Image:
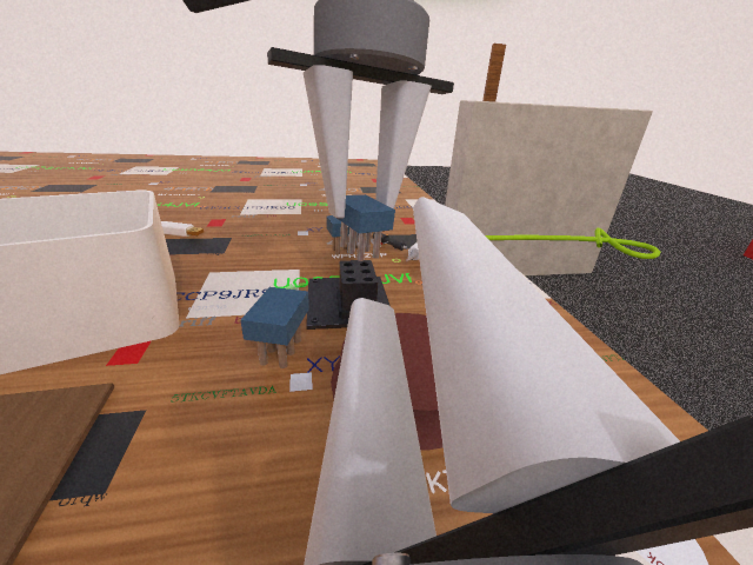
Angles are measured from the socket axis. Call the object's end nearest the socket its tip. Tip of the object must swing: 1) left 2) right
2

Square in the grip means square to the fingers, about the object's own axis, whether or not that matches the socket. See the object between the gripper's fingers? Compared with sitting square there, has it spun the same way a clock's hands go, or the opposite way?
It has spun the opposite way to a clock's hands, by 9°.

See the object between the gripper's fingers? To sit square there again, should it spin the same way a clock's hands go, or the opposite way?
It should spin the same way as a clock's hands, by 9°.

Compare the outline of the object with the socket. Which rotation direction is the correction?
Clockwise

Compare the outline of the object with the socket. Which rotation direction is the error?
Counterclockwise

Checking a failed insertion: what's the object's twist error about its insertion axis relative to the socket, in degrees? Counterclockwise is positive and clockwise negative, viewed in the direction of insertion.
24°
